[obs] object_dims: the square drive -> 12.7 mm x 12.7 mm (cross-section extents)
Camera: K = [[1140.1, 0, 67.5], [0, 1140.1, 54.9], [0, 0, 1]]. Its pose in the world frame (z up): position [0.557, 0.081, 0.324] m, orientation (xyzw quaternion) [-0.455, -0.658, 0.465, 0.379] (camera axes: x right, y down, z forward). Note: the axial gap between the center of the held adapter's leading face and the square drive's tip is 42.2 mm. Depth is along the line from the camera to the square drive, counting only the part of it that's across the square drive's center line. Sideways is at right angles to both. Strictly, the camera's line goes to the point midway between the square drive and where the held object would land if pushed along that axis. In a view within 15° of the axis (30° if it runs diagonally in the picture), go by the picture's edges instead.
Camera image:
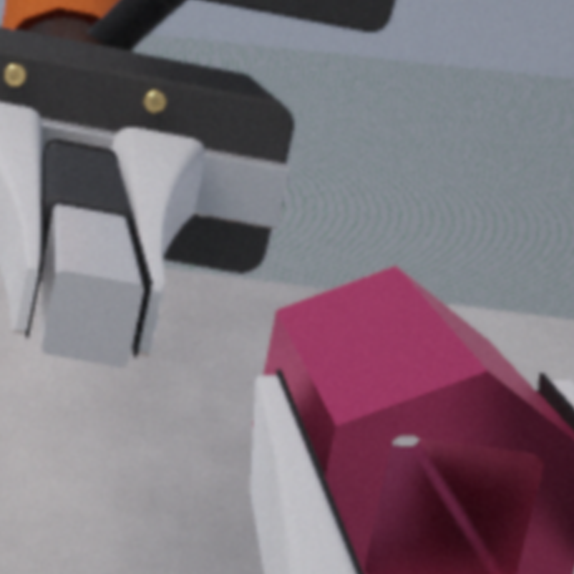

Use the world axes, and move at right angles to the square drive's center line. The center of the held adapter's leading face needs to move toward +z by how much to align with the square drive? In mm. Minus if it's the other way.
-10.7
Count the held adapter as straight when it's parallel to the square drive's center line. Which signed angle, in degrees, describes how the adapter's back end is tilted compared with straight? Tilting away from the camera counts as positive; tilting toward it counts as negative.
+2°
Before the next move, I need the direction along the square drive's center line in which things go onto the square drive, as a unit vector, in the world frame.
[-0.94, -0.30, -0.15]
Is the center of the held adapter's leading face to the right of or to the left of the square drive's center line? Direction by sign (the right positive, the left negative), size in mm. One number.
28.9
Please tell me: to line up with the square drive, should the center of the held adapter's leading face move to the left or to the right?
Left
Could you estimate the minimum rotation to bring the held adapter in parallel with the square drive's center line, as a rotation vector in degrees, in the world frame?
[1, -2, 0]
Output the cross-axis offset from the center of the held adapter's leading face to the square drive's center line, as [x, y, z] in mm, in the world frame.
[9.8, -25.0, -10.7]
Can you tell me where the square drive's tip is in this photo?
[92, 319]
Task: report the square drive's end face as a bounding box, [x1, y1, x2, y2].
[40, 269, 144, 368]
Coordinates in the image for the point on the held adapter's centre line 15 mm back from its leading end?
[415, 456]
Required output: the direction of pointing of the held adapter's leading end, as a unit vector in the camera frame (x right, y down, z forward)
[-0.03, -0.17, 0.98]
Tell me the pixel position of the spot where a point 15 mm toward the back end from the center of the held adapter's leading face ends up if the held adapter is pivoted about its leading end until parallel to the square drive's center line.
[415, 449]
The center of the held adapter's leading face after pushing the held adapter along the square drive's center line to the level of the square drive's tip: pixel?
[285, 258]
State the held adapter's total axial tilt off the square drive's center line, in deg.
2
